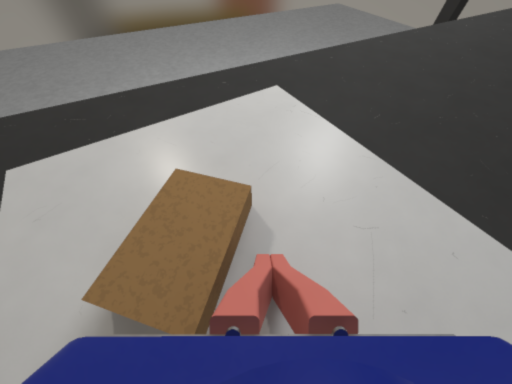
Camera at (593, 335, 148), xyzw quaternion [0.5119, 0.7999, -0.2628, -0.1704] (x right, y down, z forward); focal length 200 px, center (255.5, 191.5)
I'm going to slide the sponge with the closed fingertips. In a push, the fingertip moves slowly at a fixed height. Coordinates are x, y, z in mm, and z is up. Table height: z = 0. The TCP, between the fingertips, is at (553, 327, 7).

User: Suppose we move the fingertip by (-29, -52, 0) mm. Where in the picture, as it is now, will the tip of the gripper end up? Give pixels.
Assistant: (225, 207)

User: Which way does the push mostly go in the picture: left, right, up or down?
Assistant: up

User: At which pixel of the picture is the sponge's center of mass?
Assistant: (187, 241)

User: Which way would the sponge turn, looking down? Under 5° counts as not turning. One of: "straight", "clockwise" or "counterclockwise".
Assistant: counterclockwise
